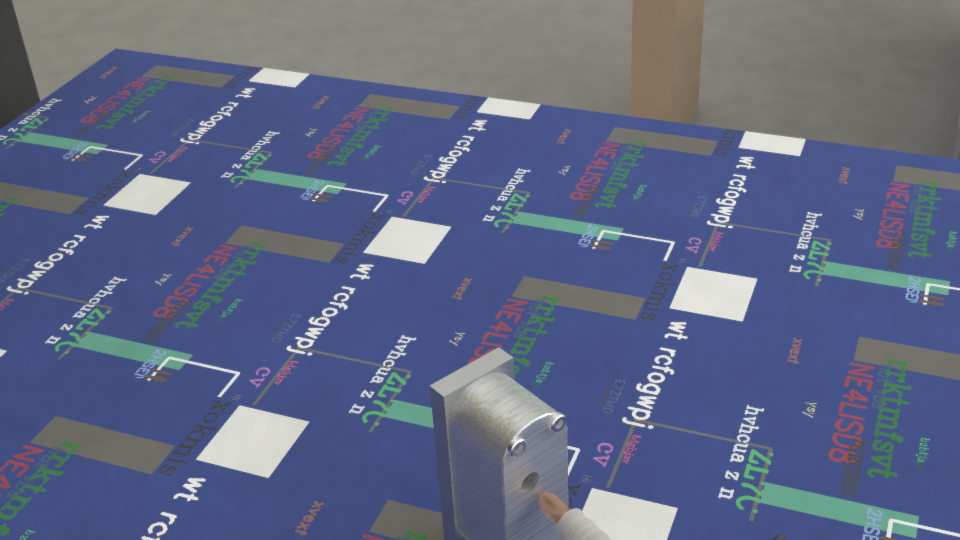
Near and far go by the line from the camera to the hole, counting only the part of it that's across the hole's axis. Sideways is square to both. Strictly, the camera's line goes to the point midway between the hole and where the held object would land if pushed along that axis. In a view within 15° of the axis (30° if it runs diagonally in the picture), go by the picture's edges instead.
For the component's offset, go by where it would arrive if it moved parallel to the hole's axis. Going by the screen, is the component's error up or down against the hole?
The error is down on the screen.
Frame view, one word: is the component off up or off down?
down
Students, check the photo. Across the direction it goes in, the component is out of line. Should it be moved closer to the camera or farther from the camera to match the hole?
Closer
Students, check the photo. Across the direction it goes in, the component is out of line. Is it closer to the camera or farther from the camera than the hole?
Farther
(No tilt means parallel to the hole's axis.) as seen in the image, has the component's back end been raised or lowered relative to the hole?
it's been lowered.
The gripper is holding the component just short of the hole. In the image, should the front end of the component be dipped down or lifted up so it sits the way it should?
down
